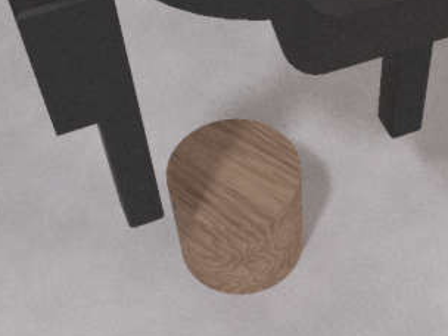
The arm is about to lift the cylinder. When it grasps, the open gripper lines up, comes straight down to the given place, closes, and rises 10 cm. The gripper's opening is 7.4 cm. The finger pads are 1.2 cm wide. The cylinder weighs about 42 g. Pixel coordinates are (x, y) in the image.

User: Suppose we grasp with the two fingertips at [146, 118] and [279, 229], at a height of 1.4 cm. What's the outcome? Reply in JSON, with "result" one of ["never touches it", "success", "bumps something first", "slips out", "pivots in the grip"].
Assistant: {"result": "bumps something first"}
